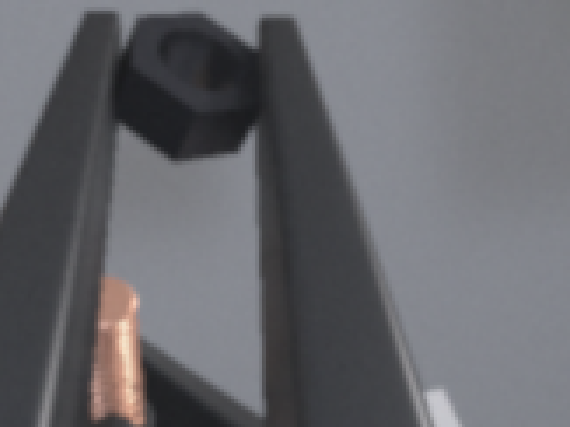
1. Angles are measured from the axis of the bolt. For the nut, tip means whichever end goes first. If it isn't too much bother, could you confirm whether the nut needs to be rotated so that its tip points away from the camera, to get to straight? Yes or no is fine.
No
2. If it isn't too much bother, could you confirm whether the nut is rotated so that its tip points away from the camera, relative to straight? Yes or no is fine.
Yes
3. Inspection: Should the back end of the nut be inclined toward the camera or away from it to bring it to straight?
The back end should be inclined 5° away from the camera.
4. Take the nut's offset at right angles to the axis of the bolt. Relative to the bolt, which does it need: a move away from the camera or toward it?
toward
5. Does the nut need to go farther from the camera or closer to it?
Closer to the camera, by 1.5 mm.
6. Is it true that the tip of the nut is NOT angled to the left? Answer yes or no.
no
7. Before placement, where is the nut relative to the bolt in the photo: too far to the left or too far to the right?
It's too far to the right.
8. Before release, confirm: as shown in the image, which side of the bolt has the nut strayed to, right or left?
Right
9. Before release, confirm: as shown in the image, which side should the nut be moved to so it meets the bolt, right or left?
Left
